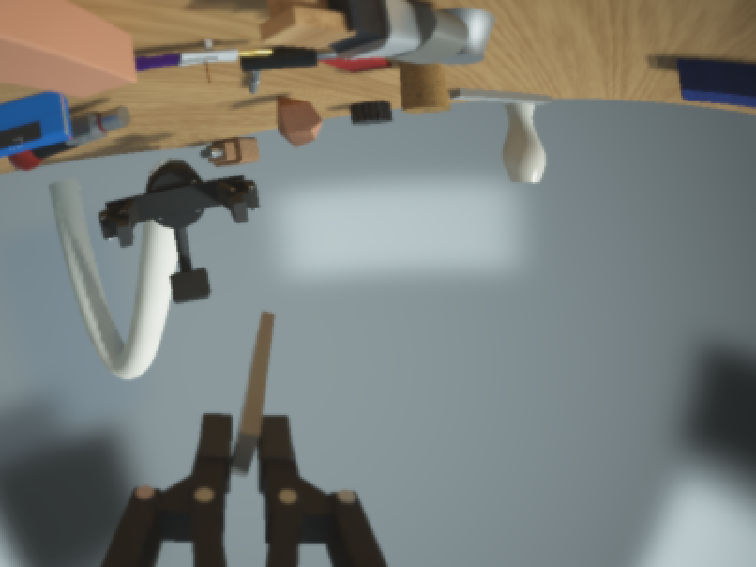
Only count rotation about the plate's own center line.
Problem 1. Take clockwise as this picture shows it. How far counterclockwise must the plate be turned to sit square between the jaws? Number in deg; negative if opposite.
+10
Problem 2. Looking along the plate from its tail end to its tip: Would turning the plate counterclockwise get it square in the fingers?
Yes
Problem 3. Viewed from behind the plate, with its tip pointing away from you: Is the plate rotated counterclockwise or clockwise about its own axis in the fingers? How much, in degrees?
10 degrees clockwise
